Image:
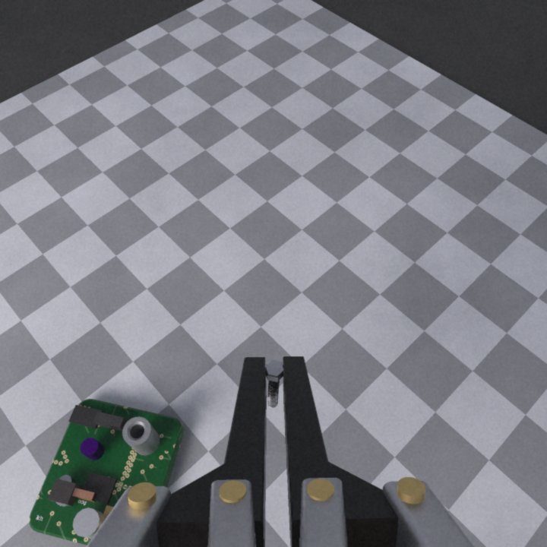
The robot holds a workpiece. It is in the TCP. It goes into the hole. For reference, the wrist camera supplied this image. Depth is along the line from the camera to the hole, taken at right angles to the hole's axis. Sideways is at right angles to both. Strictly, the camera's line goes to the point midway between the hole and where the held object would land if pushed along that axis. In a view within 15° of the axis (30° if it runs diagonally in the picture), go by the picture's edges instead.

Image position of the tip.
(272, 403)

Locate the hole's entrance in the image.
(136, 430)

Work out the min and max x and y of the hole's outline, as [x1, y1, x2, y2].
[129, 423, 143, 438]

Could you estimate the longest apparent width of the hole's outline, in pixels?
16 px

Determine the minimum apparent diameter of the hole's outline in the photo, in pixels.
13 px

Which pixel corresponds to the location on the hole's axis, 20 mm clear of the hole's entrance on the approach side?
(119, 412)

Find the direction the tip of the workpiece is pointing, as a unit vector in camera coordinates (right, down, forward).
[-0.02, 0.62, 0.78]

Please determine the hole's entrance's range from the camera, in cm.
17.1 cm

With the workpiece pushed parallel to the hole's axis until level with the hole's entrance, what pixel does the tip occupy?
(273, 419)

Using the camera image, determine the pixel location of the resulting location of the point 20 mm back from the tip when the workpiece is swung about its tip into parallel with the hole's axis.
(272, 379)

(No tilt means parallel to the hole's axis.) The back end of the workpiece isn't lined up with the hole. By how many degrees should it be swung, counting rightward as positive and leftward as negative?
-5°

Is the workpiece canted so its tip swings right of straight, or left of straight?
Left

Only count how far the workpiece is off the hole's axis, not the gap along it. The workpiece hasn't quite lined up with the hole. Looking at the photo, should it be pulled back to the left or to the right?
It should be pulled back to the left.

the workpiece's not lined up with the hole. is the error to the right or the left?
to the right

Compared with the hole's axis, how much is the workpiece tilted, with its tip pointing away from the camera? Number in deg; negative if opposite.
-5

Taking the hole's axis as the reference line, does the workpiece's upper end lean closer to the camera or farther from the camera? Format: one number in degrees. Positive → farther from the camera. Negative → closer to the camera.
+5
